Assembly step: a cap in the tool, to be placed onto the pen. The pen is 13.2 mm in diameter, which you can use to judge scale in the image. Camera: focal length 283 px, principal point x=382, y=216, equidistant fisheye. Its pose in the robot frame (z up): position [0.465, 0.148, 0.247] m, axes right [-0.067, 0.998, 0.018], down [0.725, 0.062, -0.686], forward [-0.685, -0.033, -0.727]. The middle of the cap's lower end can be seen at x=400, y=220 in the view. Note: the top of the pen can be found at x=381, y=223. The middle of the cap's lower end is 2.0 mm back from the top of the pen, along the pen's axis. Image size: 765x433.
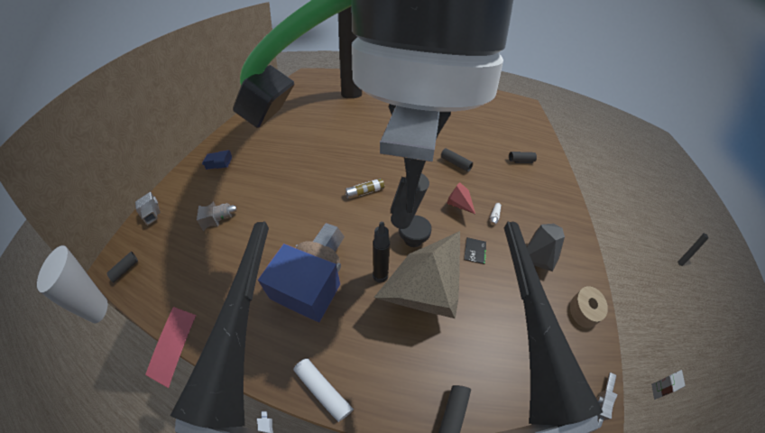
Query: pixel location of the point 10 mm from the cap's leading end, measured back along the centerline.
x=403, y=213

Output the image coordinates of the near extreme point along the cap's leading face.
x=400, y=229

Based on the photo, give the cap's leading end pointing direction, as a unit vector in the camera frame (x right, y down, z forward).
[-0.18, 0.54, 0.82]

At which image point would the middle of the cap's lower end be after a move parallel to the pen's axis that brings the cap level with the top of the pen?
x=400, y=221

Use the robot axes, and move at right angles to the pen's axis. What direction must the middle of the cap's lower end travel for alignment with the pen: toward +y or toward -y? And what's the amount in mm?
14.6 mm -y

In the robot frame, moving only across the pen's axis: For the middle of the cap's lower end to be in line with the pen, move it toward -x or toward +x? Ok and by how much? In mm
2.6 mm +x

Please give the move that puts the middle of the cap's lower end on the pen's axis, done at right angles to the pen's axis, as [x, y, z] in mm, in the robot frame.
[2.6, -14.6, 0.0]

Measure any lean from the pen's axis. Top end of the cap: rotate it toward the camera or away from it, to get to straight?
Away

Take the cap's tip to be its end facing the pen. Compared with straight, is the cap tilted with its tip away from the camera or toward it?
It's tilted with its tip away from the camera.

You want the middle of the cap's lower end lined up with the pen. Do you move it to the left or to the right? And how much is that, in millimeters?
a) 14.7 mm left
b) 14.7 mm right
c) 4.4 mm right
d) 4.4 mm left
a

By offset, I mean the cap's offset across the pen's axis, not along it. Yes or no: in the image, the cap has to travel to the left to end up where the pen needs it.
Yes

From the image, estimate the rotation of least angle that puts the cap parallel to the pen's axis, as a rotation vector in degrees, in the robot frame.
[10, -9, 0]

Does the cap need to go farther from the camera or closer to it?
Closer to the camera, by 2.6 mm.

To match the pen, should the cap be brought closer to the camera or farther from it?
Closer

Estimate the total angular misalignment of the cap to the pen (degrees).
13
